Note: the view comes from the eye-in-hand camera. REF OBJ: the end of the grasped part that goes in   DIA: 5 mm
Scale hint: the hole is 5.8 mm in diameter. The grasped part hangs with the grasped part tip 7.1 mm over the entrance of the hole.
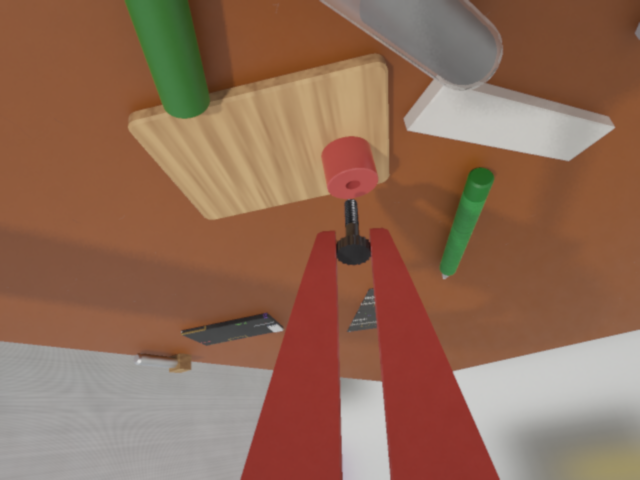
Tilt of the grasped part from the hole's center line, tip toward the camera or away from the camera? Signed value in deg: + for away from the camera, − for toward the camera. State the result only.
14
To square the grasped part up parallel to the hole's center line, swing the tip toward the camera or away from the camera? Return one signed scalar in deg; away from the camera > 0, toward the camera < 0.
-14
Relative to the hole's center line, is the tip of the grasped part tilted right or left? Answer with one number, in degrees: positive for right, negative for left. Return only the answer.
6
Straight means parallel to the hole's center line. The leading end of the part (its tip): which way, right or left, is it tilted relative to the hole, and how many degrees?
Right, 6°
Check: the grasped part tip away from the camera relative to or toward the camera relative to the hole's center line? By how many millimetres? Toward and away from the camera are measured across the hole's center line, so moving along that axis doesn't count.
Away, 0.6 mm
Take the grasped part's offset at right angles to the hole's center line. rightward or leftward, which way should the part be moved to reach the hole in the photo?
rightward
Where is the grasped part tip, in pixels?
(350, 203)
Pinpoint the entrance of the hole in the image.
(353, 184)
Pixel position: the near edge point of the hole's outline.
(352, 180)
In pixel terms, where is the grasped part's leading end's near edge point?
(349, 198)
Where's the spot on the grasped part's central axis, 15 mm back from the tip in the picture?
(352, 234)
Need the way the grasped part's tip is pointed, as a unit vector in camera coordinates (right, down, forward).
[0.01, -0.78, 0.63]
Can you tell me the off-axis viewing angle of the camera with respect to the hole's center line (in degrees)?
57°
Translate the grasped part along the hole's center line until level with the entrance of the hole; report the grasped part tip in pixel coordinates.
(347, 187)
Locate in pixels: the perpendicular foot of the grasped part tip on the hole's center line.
(356, 200)
